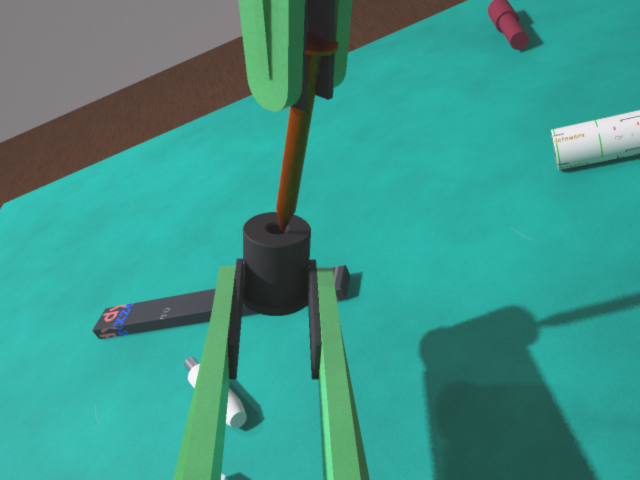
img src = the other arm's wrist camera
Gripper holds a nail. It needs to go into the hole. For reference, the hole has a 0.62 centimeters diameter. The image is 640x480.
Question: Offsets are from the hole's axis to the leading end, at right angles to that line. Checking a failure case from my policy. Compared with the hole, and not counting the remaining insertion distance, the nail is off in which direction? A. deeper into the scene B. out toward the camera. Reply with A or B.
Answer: B
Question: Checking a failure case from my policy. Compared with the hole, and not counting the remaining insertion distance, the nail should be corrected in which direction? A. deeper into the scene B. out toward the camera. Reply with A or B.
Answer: A
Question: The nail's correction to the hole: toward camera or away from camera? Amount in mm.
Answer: Away from camera, 2.2 mm.
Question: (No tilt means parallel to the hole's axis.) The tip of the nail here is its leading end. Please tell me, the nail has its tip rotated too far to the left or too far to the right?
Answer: Too far to the left.
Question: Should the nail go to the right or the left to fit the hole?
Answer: It should go to the left.
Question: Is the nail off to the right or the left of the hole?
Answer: It's off to the right.
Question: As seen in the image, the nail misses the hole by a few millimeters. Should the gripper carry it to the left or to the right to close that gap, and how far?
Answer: To the left, 1.6 mm
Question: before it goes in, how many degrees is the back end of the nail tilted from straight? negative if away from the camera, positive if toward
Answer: +9°
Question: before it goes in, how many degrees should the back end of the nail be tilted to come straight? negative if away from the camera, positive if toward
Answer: -9°
